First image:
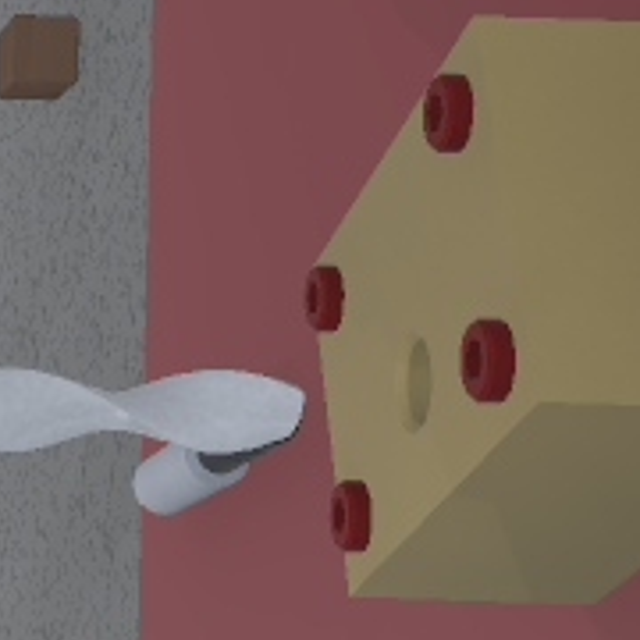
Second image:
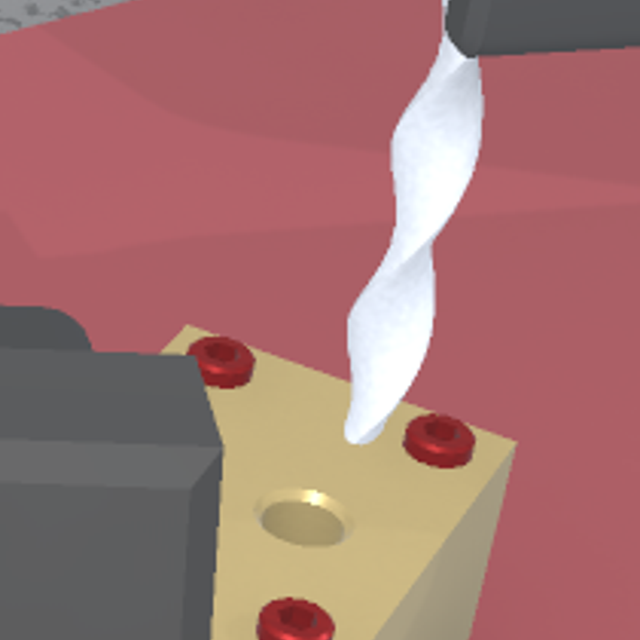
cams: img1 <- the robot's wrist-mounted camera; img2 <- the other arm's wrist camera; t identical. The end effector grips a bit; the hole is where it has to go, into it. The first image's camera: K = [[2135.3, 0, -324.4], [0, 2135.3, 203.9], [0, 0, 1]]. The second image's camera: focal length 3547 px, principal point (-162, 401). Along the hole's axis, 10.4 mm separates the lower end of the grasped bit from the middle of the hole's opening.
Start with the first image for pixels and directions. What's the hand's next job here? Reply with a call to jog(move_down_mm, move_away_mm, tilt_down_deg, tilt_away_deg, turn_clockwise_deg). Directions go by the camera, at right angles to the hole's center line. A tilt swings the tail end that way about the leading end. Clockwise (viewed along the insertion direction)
jog(-2.8, 1.8, -2, 1, 0)
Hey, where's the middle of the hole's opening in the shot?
(413, 381)
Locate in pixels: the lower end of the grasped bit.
(292, 412)
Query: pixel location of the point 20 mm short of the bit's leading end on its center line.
(45, 410)
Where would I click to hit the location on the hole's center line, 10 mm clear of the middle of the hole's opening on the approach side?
(291, 377)
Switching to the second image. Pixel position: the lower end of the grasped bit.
(364, 424)
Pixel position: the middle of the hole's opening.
(304, 517)
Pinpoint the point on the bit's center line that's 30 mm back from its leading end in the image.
(445, 107)
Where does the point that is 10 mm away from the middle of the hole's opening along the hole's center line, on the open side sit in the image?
(324, 418)
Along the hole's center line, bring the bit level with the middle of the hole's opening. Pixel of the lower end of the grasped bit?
(342, 527)
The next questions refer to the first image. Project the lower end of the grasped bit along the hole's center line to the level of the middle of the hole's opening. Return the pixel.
(420, 416)
